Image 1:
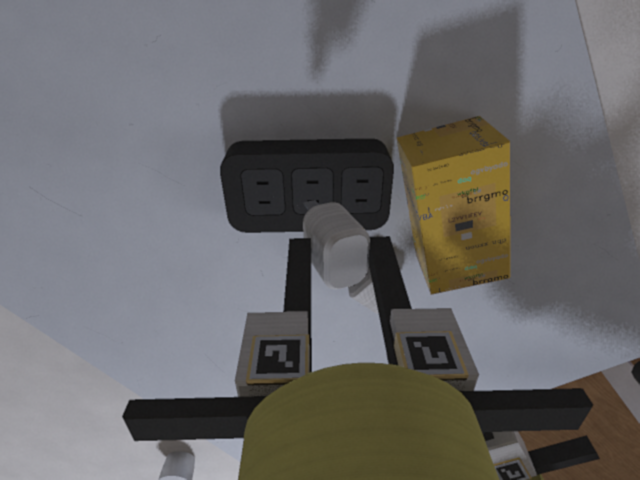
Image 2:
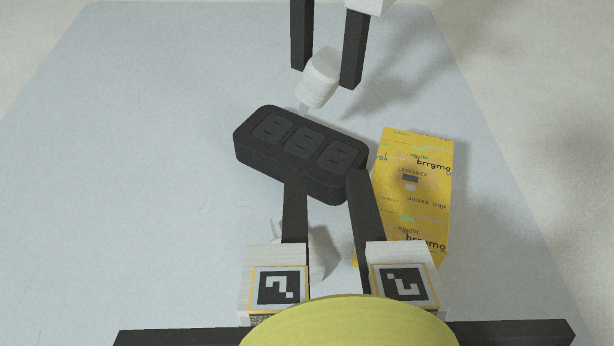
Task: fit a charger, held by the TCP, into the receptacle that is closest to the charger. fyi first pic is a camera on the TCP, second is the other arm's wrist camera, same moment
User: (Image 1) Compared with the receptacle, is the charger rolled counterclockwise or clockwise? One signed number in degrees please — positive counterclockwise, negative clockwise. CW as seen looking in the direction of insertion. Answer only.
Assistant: 0
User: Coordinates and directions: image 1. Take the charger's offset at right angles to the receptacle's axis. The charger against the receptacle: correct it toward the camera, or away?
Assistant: away
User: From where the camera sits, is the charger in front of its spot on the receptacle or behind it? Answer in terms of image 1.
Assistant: in front
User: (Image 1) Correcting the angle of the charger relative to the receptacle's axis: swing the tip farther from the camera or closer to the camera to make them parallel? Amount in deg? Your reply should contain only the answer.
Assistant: Closer, 1°
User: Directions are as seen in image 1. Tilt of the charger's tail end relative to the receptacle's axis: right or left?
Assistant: Right
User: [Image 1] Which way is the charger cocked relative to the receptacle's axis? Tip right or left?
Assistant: Left
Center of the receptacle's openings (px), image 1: (312, 191)
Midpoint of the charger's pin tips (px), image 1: (309, 212)
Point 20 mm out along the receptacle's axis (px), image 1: (312, 208)
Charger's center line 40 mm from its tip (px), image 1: (341, 253)
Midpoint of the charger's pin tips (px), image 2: (304, 109)
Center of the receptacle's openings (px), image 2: (304, 141)
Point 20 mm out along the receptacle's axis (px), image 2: (305, 121)
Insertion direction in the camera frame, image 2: [-0.02, 0.65, 0.76]
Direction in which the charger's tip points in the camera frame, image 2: [-0.33, 0.48, 0.81]
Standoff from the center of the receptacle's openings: 28.8 mm
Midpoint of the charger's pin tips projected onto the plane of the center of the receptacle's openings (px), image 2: (304, 138)
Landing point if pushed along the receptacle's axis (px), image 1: (309, 188)
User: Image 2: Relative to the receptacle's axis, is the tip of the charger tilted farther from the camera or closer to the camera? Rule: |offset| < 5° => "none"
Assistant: Farther
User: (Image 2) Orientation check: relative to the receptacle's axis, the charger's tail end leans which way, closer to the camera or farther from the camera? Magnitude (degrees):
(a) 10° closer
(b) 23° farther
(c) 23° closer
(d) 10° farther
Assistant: a
